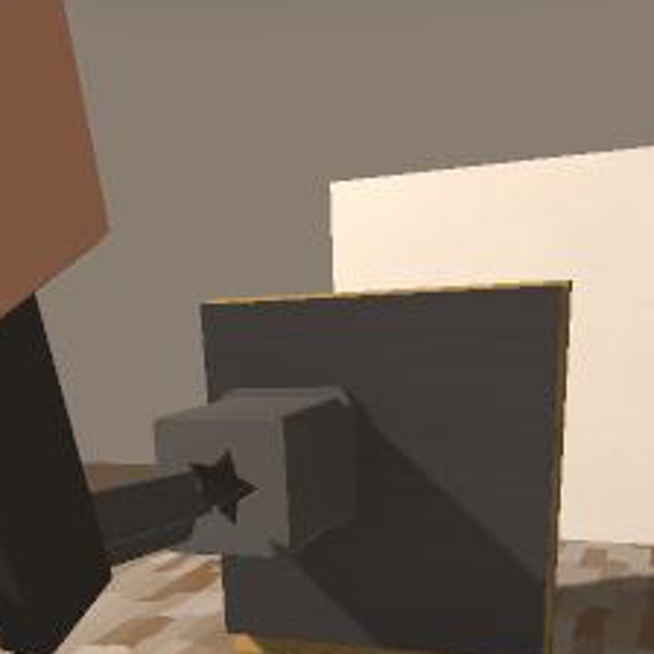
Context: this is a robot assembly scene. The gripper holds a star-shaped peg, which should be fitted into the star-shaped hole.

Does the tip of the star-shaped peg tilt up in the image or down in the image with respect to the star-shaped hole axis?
Down
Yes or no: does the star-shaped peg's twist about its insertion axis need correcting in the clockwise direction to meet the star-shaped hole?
No
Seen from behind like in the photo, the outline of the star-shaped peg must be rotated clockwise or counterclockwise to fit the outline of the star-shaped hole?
counterclockwise
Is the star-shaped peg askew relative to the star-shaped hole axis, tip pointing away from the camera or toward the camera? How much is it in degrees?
Toward, 2°
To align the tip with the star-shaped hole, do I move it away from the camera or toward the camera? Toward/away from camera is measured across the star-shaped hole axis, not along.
Toward
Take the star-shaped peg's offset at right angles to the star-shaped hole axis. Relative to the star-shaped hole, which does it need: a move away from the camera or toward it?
toward
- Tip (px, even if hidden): [184, 502]
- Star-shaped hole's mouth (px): [221, 488]
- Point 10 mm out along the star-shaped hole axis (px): [201, 497]
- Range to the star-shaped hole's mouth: 21.0 cm
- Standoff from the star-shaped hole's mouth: 15.1 mm
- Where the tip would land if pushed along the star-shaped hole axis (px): [214, 488]
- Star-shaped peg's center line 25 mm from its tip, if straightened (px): [124, 530]
